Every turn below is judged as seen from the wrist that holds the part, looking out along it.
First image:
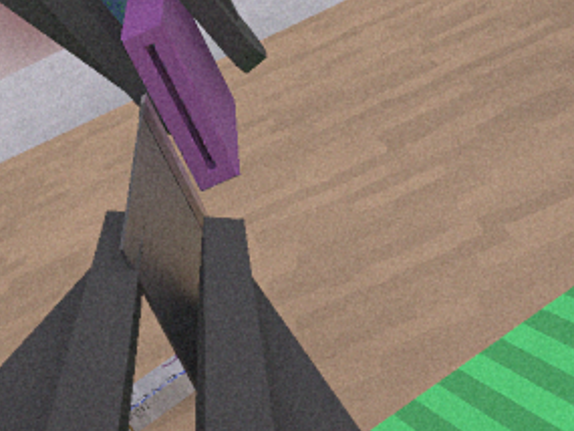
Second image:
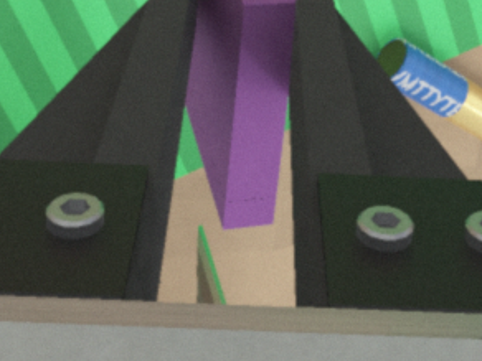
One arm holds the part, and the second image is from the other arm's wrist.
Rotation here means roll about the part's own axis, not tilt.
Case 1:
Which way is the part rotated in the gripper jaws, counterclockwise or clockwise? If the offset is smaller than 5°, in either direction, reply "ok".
Counterclockwise
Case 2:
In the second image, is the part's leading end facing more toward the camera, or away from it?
Toward
